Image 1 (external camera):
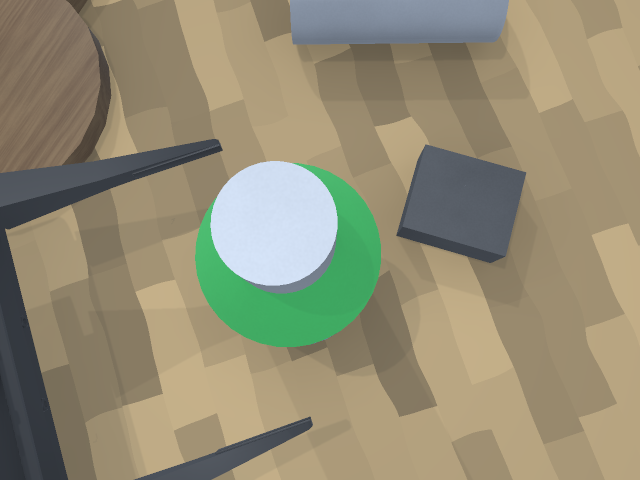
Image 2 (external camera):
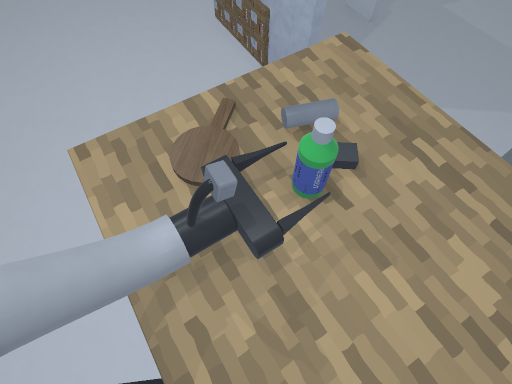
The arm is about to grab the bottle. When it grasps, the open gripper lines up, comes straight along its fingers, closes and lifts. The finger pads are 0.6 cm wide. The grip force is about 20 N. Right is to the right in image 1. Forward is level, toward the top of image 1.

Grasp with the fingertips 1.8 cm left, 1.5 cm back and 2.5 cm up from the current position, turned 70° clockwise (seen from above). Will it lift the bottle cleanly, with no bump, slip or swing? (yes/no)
no

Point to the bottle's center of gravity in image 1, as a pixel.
(295, 269)
